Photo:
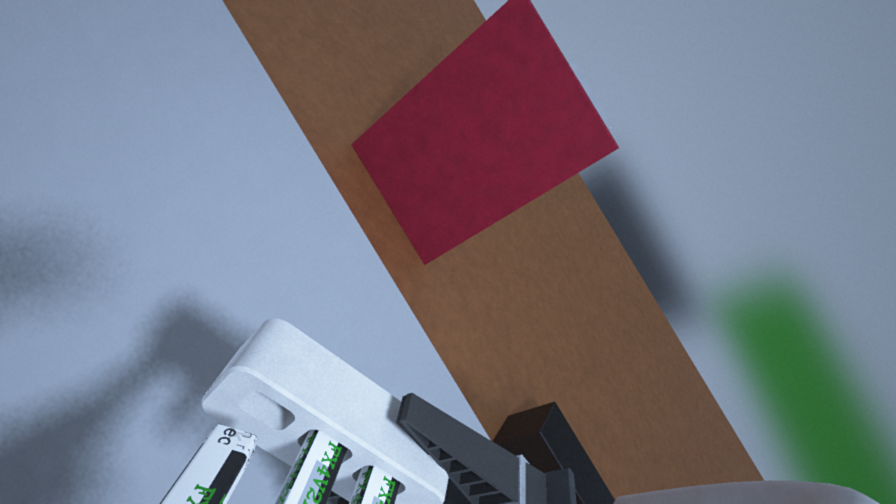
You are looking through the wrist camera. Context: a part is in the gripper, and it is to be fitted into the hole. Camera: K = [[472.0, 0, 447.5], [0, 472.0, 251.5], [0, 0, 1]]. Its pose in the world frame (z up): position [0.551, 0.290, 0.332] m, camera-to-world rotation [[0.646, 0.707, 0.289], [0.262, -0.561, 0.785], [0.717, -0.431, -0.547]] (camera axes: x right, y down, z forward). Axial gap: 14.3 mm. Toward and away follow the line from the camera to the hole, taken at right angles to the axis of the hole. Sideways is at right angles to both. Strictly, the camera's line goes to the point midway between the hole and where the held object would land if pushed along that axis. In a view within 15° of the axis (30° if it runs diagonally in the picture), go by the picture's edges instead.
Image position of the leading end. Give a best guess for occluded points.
(234, 440)

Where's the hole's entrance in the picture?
(266, 410)

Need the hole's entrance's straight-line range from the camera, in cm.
18.9 cm

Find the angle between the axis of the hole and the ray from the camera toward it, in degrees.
59.3°

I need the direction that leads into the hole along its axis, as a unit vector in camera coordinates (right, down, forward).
[0.17, -0.54, 0.82]

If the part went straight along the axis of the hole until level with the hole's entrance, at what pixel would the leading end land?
(256, 405)

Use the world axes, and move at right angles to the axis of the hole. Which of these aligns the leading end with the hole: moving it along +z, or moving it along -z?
+z

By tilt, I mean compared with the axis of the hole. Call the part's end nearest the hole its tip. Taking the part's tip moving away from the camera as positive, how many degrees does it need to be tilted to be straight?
-18.0°

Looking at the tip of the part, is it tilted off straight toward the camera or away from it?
Away

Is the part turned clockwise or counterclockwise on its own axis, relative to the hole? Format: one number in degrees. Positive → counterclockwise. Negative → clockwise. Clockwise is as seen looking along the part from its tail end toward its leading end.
22.8

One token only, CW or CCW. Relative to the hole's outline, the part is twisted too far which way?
CCW

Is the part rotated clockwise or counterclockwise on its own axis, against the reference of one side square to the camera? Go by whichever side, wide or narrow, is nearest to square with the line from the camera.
Counterclockwise

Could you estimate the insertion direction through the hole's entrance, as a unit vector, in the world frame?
[-0.04, 1.00, -0.09]

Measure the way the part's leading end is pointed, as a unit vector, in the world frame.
[0.06, 0.92, -0.38]

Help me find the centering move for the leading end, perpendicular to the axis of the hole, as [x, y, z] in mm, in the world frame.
[4.0, 0.2, 1.0]
